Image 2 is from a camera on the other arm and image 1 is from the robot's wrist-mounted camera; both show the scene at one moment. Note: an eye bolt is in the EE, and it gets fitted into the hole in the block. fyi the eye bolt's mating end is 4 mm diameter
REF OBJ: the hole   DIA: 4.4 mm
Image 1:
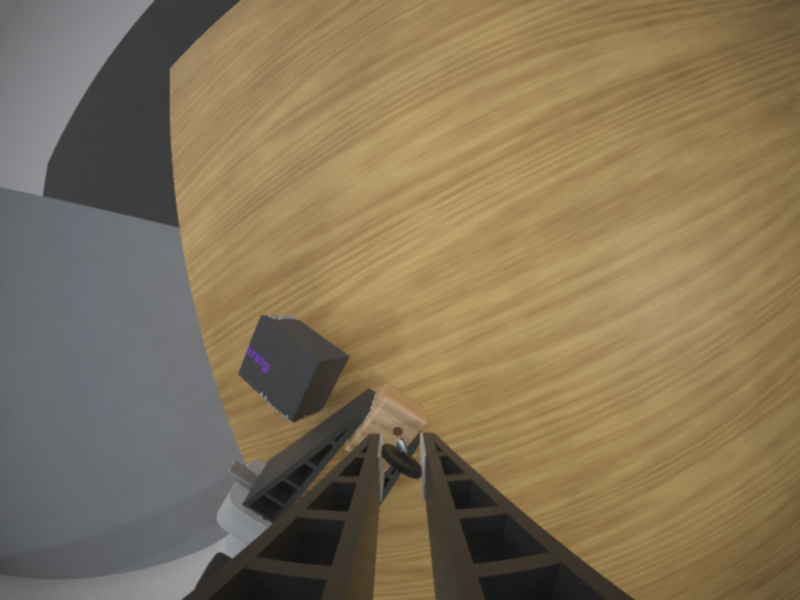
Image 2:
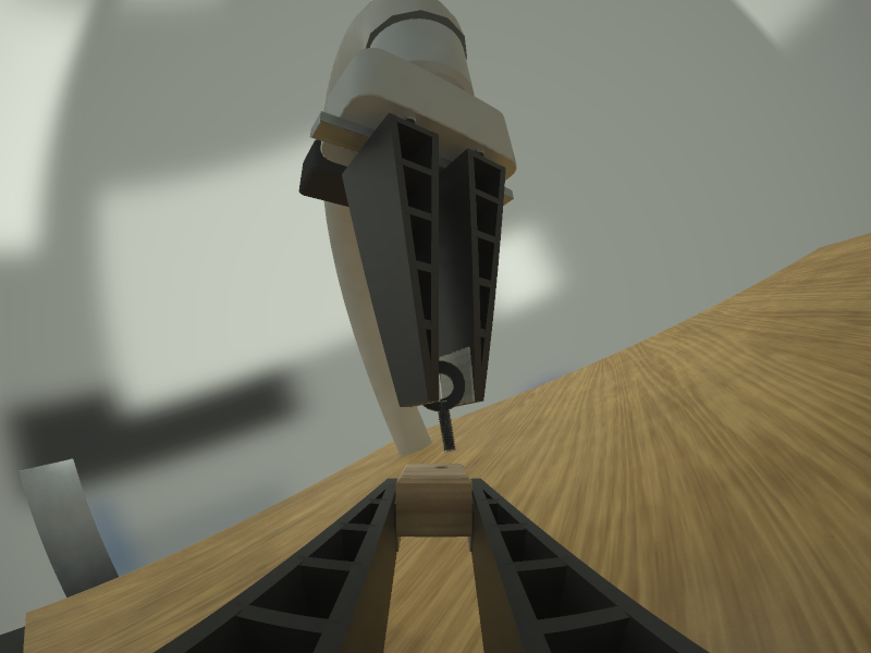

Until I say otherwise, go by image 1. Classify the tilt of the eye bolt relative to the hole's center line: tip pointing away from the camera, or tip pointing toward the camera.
Away
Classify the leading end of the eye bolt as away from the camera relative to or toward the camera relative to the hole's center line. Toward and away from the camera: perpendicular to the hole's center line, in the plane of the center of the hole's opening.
Away
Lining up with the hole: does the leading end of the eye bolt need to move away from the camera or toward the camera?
Toward
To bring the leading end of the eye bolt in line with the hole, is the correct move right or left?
Left
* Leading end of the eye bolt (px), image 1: (401, 443)
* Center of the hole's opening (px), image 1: (397, 432)
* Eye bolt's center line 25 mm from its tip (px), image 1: (401, 464)
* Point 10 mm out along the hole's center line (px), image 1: (397, 444)
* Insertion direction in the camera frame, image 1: [-0.01, -0.13, 0.99]
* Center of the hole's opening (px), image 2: (442, 467)
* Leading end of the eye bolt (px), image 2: (450, 451)
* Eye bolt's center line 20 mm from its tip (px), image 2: (440, 389)
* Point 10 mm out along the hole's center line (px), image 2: (442, 435)
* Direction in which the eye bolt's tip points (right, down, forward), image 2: [0.15, 0.90, -0.40]
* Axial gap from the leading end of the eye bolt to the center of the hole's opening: 5 mm
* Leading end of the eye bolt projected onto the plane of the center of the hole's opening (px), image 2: (450, 467)
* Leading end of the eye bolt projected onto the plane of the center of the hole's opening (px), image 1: (401, 436)
